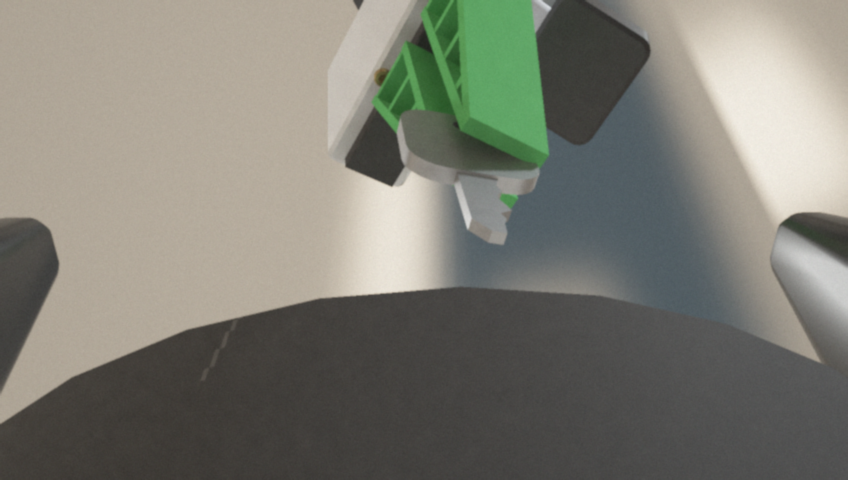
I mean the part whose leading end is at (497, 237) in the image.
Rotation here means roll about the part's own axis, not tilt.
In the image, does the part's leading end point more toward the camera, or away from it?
toward

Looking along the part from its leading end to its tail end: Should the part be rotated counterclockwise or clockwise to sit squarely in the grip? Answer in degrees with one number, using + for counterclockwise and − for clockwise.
-16
